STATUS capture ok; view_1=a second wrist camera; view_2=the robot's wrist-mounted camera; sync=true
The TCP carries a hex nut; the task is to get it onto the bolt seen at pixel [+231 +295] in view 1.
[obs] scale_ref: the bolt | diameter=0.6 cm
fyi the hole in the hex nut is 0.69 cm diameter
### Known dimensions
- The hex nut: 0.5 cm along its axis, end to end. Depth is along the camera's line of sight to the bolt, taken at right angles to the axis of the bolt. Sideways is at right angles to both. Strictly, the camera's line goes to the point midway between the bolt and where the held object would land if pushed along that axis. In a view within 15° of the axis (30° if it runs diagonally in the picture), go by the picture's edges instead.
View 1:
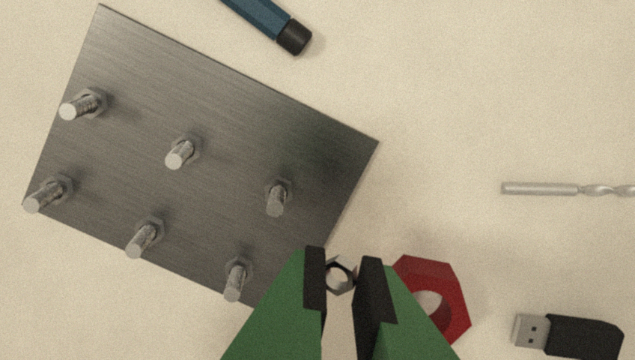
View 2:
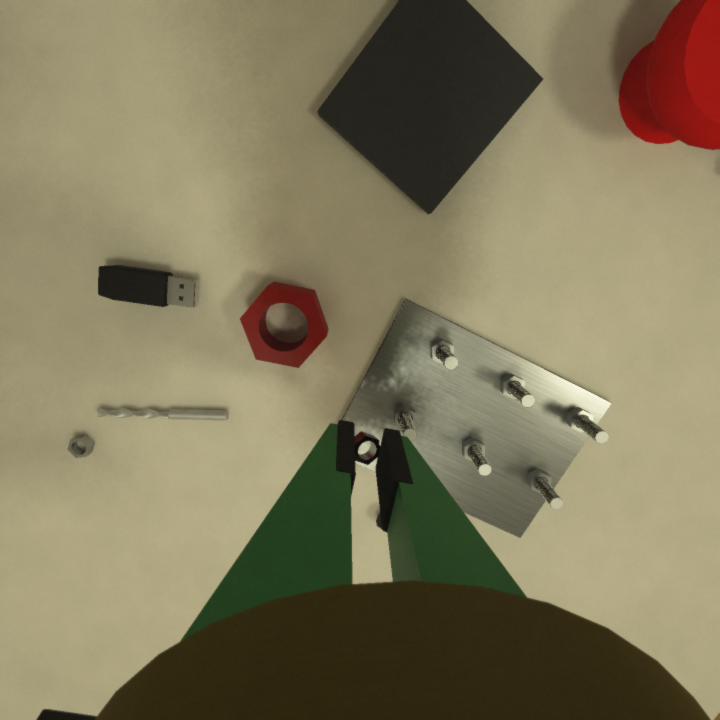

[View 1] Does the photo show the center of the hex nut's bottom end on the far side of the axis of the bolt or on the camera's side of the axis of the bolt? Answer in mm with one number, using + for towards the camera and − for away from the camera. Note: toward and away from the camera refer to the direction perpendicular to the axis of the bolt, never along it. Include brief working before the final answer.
View 1: leading end at (341, 270), bolt at (231, 295)
View 2: leading end at (361, 445), bolt at (451, 363)
Let g be the gap along the axis, d the offset away from view 1's camera, and s the offset to the right in view 1
s ≈ 33.4 mm
In view 1 it looks -15.3 mm out along the axis: 0.47 g + 0.87 d - 0.15 s = -15.3
In view 2 it looks 3.8 mm out along the axis: 0.33 g - 0.63 d - 0.7 s = 3.8
Solving: g = 29.4 mm, d = -27.7 mm
Answer: 27.7
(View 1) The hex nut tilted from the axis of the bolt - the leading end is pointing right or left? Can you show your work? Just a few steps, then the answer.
Leading end at (341, 270)
10 mm back along its center line: (330, 286)
If it were straight, that would be at (343, 286)
The difference has a component of 12.5 px left
At about 3.65 px/mm, that's 12.5 / 3.65 = 3.4 mm
Its back end leans asin(3.4 / 10) = 20° that way, so its leading end points right
Answer: right
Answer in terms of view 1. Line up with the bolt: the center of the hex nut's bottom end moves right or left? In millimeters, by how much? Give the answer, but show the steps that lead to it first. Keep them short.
Leading end at (341, 270), bolt at (231, 295)
Gap along the axis ≈ 29.7 mm
Pushed straight on, it lands at (338, 234)
Its miss has a component of 97.4 px right
Scale that way ≈ 2.92 px/mm
Offset = 97.4 / 2.92 = 33.4 mm
Answer: left, 33.4 mm
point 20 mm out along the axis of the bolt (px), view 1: (222, 324)
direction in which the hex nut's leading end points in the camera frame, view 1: [0.35, -0.28, 0.89]
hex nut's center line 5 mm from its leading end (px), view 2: (367, 450)
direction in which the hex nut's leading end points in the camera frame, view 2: [-0.35, -0.20, 0.91]
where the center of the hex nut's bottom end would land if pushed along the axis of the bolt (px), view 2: (360, 415)
